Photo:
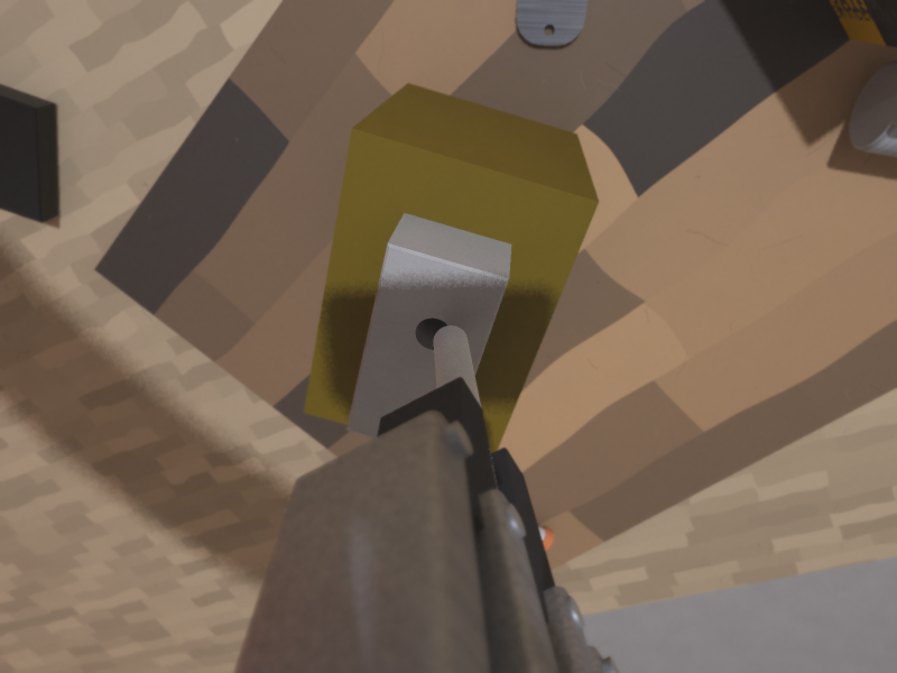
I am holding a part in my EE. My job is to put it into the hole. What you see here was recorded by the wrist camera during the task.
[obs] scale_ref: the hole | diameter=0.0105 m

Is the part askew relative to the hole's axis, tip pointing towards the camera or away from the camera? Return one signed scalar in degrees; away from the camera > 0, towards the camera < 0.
7
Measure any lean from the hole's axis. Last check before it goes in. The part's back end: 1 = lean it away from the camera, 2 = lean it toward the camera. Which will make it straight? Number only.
1
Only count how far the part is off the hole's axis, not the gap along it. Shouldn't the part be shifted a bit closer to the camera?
No
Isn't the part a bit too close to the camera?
Yes
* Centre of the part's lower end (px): (450, 341)
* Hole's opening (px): (433, 334)
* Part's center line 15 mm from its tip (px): (454, 366)
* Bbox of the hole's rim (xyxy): [415, 318, 451, 349]
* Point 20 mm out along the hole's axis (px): (422, 373)
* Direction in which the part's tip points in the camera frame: [-0.06, -0.42, 0.90]
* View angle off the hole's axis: 31 degrees
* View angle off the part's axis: 26 degrees
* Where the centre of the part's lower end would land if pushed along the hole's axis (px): (453, 328)
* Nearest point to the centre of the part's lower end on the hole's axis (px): (429, 347)
